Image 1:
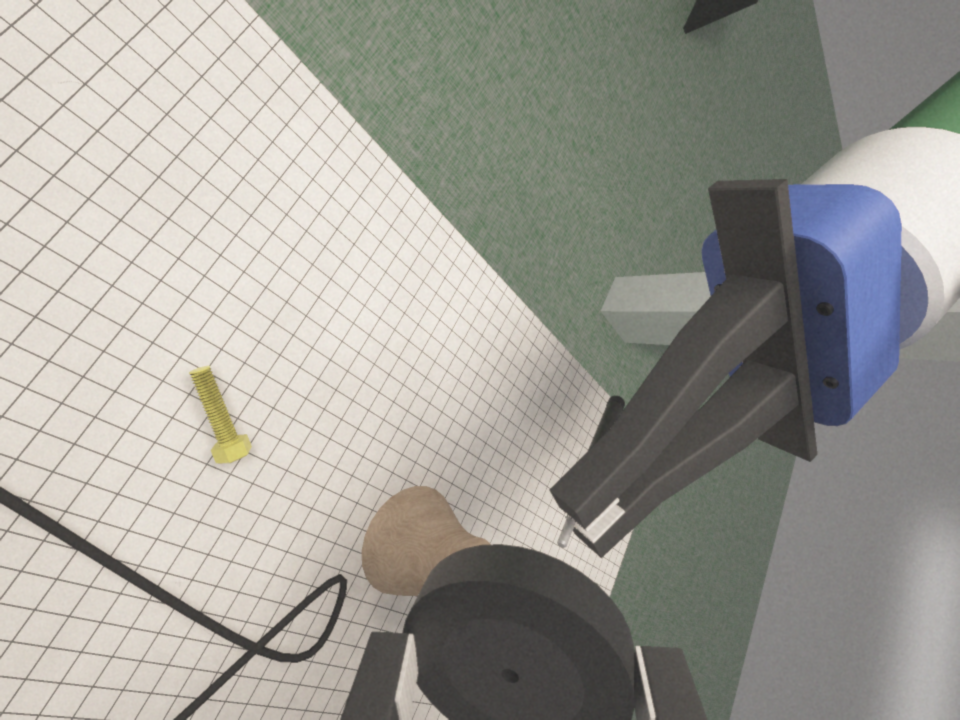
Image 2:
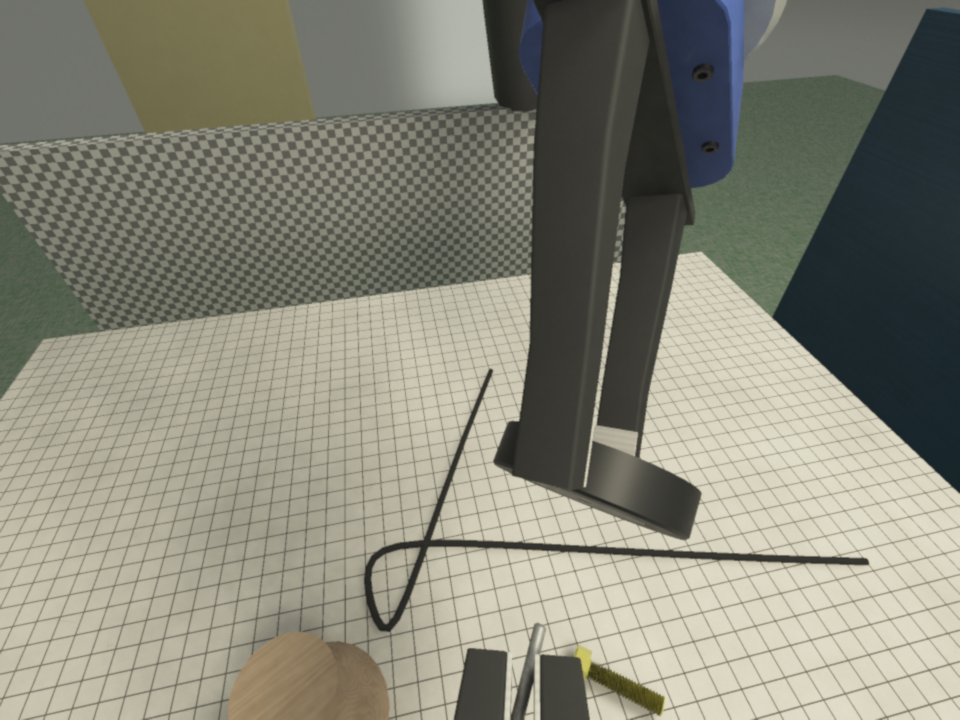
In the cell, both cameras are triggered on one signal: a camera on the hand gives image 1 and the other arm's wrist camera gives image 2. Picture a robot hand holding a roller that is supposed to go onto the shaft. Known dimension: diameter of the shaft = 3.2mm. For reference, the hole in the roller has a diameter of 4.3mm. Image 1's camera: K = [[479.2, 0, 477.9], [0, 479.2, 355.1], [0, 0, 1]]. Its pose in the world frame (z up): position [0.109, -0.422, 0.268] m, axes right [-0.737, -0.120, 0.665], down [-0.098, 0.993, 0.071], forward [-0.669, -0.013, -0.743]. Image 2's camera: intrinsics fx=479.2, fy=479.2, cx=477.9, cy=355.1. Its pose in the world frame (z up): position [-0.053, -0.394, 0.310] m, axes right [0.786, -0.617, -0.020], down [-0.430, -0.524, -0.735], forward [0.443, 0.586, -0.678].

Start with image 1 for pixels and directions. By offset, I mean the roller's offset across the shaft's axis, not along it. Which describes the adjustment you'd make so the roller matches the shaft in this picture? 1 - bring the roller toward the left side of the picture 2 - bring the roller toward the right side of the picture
2
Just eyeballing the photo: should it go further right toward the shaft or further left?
It should go further right.
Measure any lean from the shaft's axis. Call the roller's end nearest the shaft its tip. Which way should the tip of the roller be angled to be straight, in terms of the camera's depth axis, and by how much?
Toward the camera, 9°
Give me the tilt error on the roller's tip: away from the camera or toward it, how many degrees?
Away from the camera, 9°
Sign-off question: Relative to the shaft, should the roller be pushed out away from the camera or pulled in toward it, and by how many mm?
Out away from the camera, 2.9 mm
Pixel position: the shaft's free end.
(561, 545)
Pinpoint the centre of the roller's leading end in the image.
(521, 630)
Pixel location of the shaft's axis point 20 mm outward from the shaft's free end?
(540, 598)
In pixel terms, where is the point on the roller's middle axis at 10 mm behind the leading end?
(512, 666)
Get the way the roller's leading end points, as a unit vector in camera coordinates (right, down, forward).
[0.29, -0.34, 0.89]
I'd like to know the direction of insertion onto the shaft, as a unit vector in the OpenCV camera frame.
[0.43, -0.43, 0.80]
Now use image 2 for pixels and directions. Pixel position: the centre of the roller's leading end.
(584, 500)
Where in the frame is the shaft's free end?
(540, 623)
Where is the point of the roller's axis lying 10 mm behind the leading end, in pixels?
(595, 466)
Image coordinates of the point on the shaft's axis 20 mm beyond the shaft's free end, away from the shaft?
(560, 543)
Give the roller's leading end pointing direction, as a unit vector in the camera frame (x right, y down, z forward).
[-0.37, 0.90, -0.23]
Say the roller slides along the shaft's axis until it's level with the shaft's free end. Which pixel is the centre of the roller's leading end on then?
(553, 628)
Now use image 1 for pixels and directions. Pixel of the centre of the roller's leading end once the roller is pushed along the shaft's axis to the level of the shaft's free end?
(558, 537)
